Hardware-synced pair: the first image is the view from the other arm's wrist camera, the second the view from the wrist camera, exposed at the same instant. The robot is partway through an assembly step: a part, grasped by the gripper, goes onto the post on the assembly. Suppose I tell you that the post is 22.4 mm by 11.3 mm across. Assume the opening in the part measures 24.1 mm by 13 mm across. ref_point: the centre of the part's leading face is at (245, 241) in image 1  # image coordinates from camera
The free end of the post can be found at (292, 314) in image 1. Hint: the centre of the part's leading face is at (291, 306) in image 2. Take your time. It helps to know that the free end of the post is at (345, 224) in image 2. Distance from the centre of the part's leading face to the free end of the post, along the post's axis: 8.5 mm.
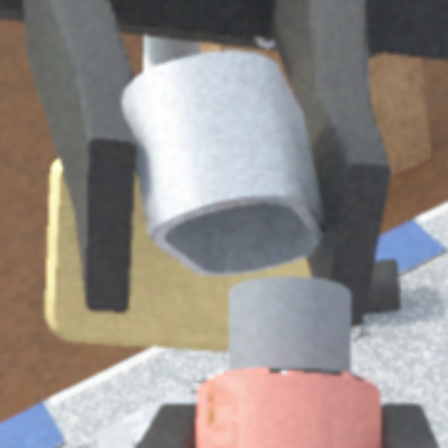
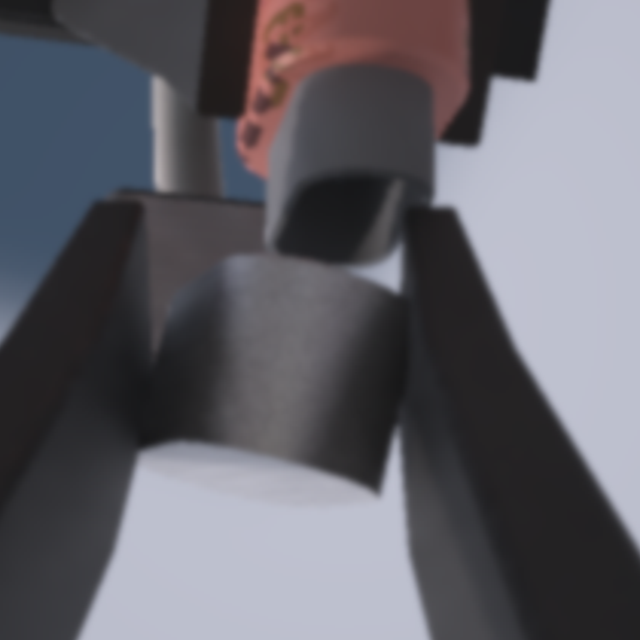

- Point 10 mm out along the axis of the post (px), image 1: (292, 217)
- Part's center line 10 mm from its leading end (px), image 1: (226, 147)
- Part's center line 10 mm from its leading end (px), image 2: (259, 429)
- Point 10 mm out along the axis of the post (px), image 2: (344, 339)
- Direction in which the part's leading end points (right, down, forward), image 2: [0.23, -0.94, 0.27]
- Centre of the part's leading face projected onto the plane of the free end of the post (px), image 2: (293, 206)
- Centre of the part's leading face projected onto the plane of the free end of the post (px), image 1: (244, 321)
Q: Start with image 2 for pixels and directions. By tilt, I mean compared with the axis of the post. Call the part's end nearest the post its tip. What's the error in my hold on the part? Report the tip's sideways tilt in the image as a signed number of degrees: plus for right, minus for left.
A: 13°
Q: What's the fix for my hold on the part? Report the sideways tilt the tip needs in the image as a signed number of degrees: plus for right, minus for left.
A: -13°
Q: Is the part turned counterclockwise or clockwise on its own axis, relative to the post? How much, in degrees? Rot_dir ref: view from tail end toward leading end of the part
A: Clockwise, 10°
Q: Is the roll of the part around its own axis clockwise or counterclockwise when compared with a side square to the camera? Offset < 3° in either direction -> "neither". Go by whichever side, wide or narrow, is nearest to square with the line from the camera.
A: Clockwise
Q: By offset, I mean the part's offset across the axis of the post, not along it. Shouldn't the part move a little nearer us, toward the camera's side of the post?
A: No
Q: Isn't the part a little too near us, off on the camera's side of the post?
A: Yes
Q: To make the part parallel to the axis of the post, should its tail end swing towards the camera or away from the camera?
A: Towards
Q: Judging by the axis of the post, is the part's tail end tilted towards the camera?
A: No
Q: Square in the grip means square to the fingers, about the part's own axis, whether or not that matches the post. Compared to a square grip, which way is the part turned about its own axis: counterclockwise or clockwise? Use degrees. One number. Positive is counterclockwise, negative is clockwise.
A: -22
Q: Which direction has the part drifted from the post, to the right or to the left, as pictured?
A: It has drifted to the left.
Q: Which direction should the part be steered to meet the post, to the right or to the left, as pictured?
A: It should be steered to the right.
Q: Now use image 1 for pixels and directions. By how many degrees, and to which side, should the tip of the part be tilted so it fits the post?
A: 12° to the left
